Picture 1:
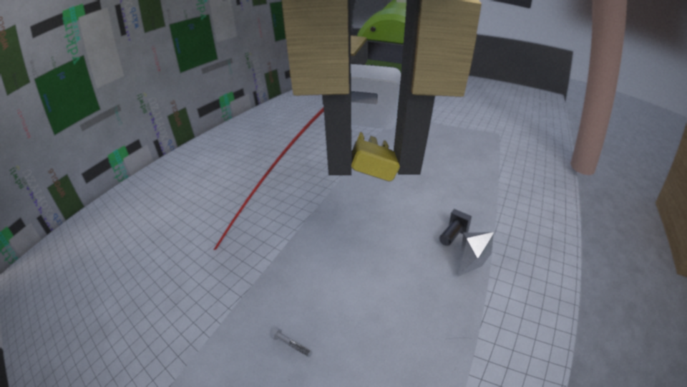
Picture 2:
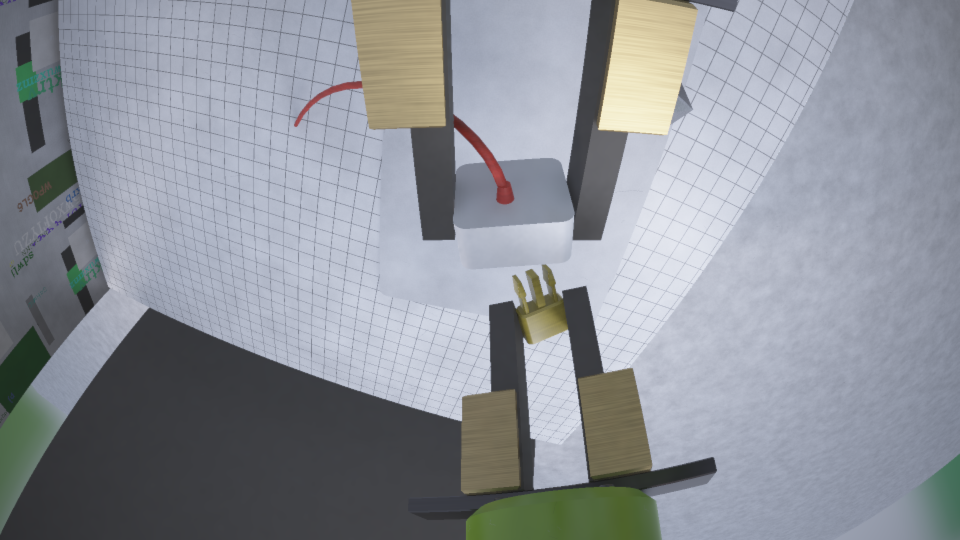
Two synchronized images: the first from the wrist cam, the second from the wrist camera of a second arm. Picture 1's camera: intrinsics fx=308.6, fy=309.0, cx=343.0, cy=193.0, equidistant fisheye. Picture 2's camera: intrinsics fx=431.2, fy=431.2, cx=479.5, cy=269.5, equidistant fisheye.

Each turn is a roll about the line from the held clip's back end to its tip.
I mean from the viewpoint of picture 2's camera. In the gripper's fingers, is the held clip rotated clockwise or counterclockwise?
counterclockwise
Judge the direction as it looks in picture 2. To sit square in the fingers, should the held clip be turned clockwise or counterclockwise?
clockwise
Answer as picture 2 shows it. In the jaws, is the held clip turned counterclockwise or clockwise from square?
counterclockwise
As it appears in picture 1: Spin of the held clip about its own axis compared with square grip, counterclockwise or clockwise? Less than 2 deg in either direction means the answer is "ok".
clockwise
